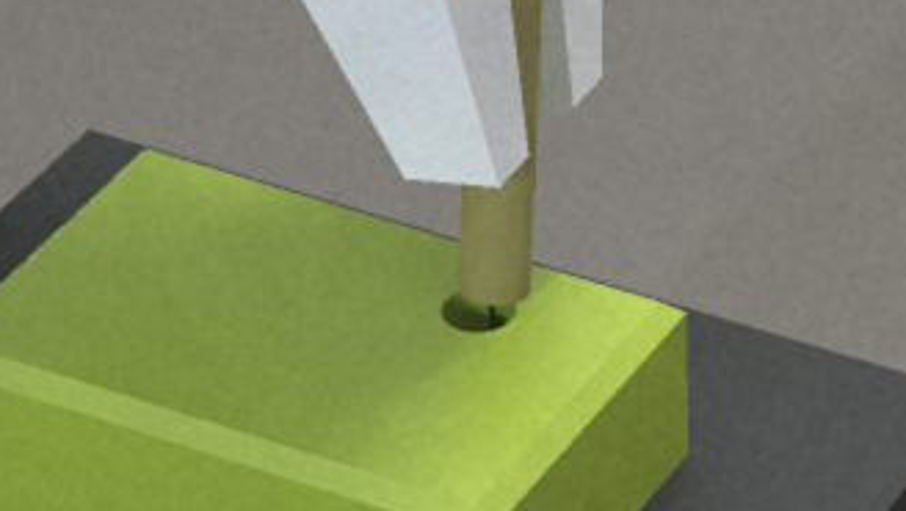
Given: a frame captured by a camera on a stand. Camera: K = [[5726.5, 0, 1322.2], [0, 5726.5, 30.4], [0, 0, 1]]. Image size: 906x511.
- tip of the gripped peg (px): [494, 287]
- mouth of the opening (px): [478, 310]
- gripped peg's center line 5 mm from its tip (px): [496, 242]
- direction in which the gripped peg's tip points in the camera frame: [-0.10, 0.88, 0.46]
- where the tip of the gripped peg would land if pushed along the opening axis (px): [494, 293]
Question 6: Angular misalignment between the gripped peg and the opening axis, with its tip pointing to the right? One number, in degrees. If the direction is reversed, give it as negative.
-3
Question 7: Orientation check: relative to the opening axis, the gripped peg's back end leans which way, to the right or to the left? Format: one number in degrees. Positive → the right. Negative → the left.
+3
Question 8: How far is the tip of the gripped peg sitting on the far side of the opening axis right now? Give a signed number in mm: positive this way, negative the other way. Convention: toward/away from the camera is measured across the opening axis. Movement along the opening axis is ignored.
+2.7
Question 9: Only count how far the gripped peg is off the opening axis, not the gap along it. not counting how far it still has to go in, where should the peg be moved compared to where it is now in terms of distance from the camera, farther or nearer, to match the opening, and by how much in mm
nearer, 2.7 mm
